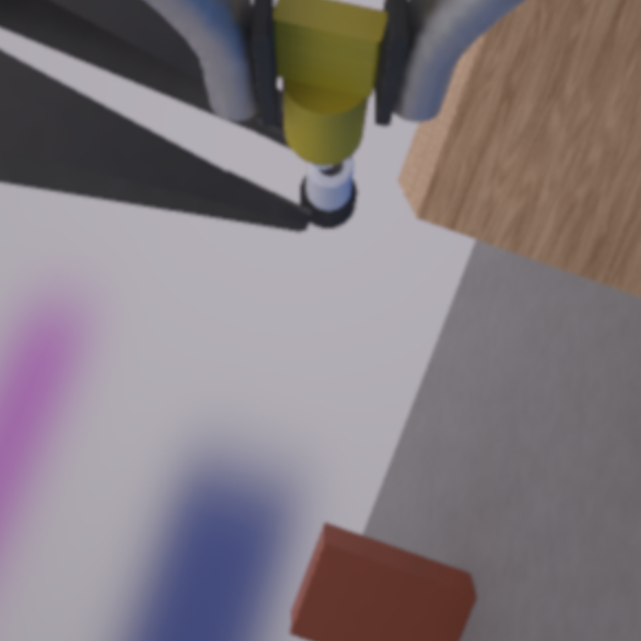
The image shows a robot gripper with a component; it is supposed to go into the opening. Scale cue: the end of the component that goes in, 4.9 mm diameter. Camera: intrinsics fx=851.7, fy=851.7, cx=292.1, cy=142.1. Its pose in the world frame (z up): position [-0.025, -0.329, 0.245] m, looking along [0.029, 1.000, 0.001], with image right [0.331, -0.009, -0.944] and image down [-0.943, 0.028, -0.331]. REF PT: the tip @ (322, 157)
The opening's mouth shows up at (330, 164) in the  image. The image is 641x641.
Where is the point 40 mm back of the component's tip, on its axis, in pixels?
(328, 51)
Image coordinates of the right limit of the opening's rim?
(344, 164)
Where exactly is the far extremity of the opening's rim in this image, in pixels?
(331, 151)
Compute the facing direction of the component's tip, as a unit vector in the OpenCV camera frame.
[0.01, 0.39, 0.92]
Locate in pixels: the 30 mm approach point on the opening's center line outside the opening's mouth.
(335, 93)
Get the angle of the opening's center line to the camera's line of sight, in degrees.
21°
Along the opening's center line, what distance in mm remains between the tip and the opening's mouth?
3 mm
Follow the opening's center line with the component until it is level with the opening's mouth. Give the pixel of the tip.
(322, 163)
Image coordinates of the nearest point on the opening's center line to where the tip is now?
(330, 158)
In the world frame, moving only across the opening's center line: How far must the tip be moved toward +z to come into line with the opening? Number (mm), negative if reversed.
-1
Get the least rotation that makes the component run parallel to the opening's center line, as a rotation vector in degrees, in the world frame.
[0, 0, 0]
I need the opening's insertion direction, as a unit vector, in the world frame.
[-0.33, 0.93, -0.14]
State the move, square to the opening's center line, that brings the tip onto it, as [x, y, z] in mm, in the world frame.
[0.3, -0.1, -1.4]
